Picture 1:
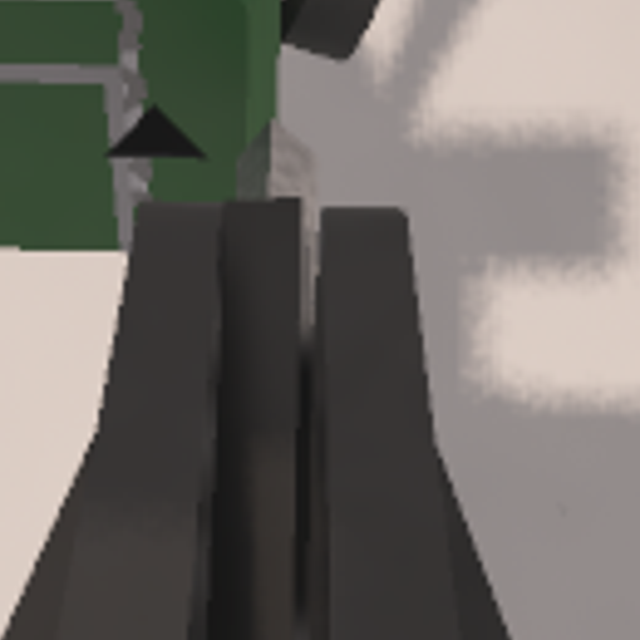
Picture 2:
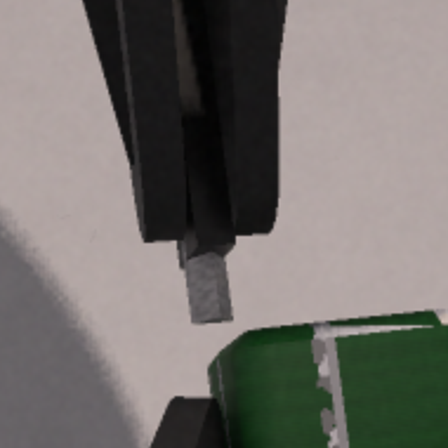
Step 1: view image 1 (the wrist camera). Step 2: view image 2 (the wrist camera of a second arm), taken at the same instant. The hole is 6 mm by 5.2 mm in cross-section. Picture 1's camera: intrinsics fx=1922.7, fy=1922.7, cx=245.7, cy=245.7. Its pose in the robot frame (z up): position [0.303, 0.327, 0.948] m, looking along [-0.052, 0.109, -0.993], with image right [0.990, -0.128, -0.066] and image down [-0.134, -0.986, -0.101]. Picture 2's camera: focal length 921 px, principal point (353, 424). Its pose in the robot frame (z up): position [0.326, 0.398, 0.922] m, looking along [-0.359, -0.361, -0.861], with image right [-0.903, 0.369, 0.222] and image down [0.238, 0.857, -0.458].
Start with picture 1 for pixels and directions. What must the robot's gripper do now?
Swing the grasped piece's tail end 3° toward the viewer, pivoting on its tip. Turn it 6° clockwise, as seen from its tail end. Shift the grasped piece 7.3 mm to the left and 3.7 mm away from the viewer. Then push it straight in.
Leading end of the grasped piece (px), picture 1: (275, 142)
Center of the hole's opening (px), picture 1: (156, 140)
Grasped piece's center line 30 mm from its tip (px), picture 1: (260, 627)
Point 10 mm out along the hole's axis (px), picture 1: (147, 278)
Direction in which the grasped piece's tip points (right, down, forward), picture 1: [0.03, -0.87, 0.49]
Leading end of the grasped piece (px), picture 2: (215, 321)
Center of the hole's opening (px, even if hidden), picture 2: (277, 338)
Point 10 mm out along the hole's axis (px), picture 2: (266, 253)
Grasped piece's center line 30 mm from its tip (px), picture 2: (181, 59)
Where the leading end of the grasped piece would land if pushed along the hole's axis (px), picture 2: (218, 342)
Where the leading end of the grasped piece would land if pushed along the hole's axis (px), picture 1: (276, 110)
